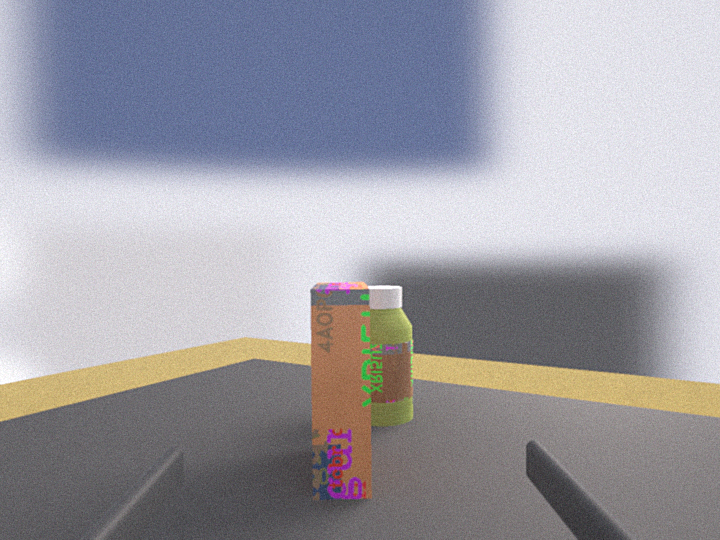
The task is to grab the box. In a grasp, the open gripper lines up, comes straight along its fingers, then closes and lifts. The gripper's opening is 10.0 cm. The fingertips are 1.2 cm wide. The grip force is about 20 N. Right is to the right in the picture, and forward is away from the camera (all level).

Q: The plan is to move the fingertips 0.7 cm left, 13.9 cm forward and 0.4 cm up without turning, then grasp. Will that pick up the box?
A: Yes.
